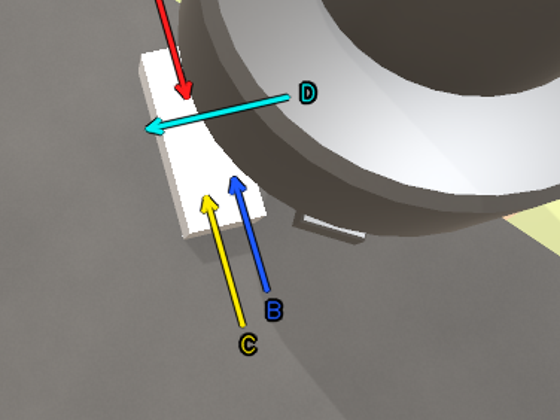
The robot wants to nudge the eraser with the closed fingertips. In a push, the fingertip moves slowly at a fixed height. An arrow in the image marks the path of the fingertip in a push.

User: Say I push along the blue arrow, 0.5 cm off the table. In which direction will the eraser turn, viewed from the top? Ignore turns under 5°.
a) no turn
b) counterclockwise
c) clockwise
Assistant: b
